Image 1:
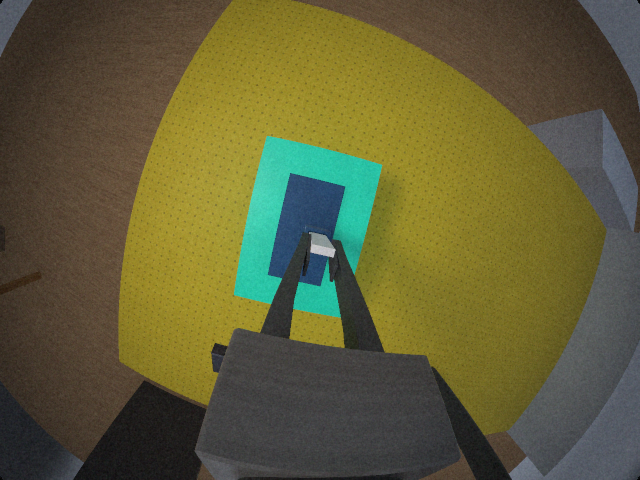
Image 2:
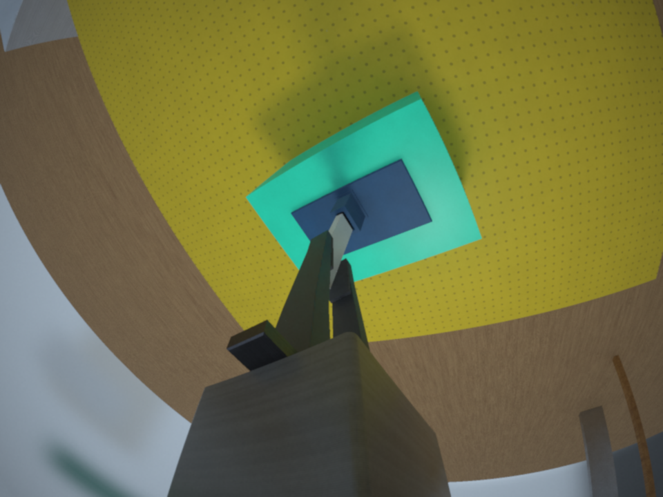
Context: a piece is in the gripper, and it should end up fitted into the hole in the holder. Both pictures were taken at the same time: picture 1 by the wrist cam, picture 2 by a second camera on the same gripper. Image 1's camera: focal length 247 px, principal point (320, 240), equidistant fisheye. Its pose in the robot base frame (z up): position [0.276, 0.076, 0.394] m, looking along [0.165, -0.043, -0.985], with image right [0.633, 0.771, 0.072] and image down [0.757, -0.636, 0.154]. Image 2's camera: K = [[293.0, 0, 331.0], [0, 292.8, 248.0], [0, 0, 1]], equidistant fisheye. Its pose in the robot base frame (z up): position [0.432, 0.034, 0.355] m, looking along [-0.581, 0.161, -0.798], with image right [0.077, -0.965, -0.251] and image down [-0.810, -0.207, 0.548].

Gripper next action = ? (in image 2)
It's lined up and straight, so guide it straight in.
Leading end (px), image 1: (317, 236)
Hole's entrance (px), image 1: (317, 236)
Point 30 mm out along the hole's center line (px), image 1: (319, 241)
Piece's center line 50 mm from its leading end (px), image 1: (320, 245)
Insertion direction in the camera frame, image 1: [-0.07, -0.15, 0.99]
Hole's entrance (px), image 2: (345, 222)
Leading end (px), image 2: (344, 223)
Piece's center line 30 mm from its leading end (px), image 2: (335, 243)
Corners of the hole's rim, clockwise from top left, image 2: (336, 214), (343, 211), (354, 229), (347, 232)
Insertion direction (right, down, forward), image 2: [0.25, -0.55, 0.80]
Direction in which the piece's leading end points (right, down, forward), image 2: [0.25, -0.55, 0.80]
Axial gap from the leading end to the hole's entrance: 1.6 mm
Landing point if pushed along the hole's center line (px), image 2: (344, 222)
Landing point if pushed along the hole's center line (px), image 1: (317, 236)
